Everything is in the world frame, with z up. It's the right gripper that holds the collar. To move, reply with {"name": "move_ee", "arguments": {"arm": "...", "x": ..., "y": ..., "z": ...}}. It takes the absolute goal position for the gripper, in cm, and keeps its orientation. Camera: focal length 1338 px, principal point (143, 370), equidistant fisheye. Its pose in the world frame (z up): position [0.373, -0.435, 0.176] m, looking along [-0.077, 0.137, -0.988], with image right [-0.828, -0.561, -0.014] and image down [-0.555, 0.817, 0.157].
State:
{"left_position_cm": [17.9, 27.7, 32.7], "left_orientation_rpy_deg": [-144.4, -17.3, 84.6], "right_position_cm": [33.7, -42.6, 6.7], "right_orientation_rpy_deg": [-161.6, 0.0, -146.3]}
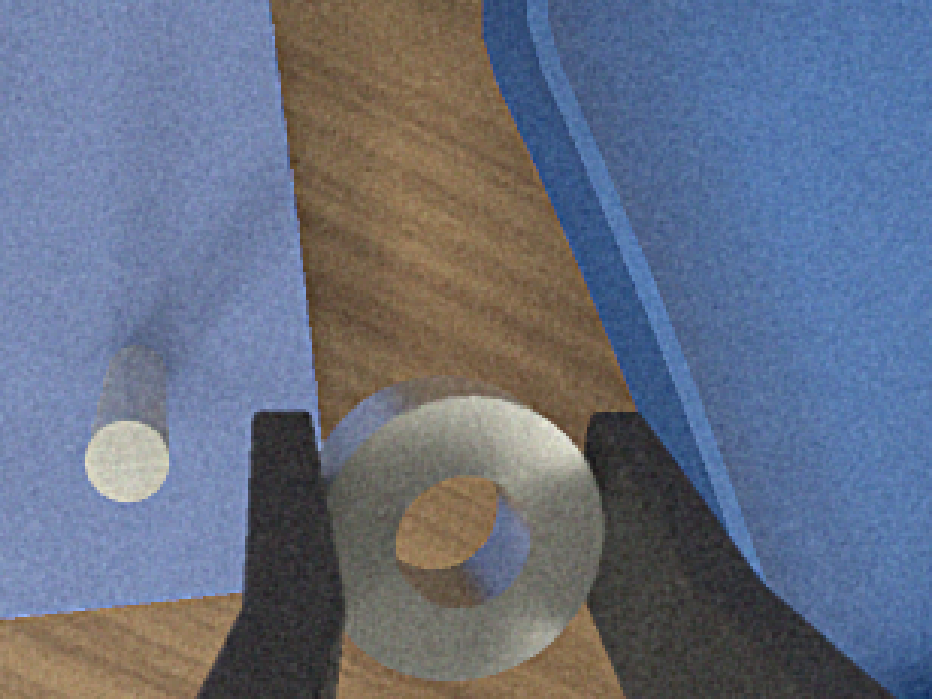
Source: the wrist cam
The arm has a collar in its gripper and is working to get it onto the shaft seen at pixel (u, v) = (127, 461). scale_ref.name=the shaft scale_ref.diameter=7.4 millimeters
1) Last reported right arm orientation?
[-161.6, 0.0, -146.3]
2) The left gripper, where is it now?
[17.9, 27.7, 32.7]
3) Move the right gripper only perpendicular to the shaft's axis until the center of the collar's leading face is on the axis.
{"name": "move_ee", "arguments": {"arm": "right", "x": 36.2, "y": -41.4, "z": 6.7}}
